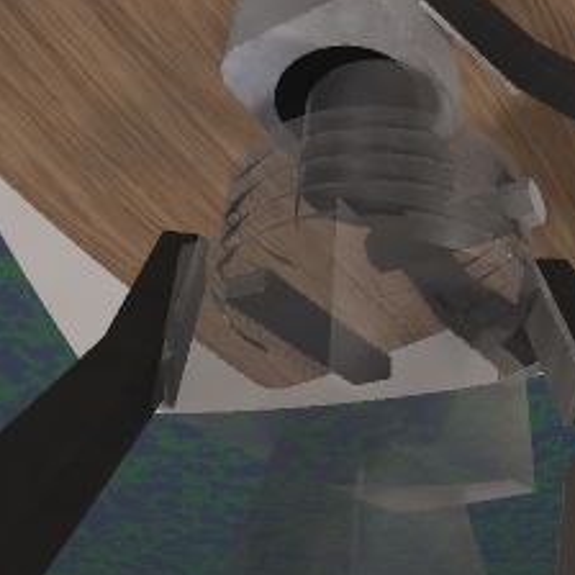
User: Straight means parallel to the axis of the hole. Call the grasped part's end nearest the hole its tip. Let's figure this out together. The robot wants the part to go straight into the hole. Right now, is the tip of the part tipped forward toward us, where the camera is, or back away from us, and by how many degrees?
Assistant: Forward toward us, 5 degrees.

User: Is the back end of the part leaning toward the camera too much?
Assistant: No

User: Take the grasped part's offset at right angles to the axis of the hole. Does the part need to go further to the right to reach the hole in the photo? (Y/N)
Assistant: N

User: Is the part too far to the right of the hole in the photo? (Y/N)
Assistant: Y
